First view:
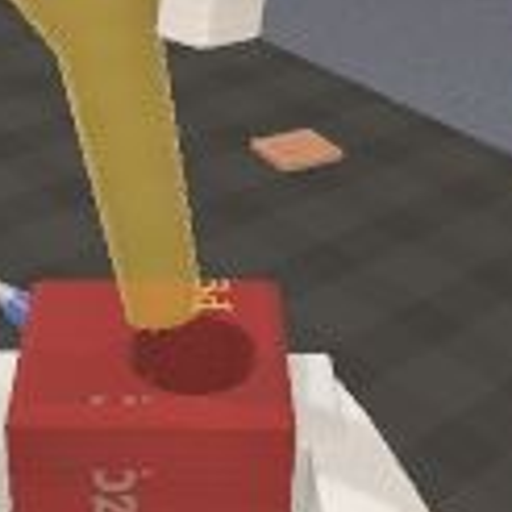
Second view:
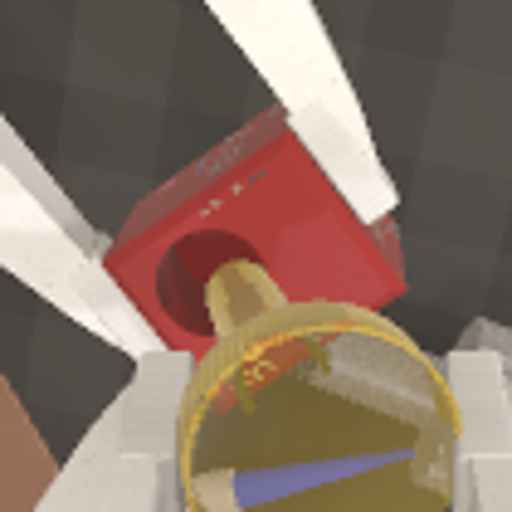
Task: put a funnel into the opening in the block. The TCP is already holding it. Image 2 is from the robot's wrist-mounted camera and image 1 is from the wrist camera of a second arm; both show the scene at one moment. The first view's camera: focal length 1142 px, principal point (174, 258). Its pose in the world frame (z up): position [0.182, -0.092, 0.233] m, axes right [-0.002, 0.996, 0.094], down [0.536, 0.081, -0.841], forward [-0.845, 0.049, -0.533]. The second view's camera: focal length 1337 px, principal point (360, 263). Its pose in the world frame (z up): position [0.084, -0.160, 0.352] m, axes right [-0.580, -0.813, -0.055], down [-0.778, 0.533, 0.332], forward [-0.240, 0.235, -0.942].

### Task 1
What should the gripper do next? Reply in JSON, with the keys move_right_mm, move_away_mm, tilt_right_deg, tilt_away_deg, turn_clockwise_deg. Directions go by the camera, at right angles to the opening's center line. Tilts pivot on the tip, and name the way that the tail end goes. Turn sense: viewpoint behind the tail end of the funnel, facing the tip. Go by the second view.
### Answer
{"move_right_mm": -5.1, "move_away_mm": 1.6, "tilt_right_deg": -12, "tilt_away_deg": 4, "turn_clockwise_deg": 0}
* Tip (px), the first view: (165, 310)
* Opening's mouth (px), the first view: (193, 352)
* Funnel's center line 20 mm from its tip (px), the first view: (140, 193)
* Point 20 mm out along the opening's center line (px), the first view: (195, 245)
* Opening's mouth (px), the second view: (212, 283)
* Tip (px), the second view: (239, 293)
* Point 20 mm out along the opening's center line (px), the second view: (201, 318)
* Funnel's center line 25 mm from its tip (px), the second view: (262, 337)
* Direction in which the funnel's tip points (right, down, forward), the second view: [-0.23, -0.26, 0.94]
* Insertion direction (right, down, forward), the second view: [-0.01, -0.27, 0.96]
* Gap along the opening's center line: 6 mm
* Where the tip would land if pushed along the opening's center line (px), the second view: (242, 283)
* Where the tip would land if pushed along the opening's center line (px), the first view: (165, 340)
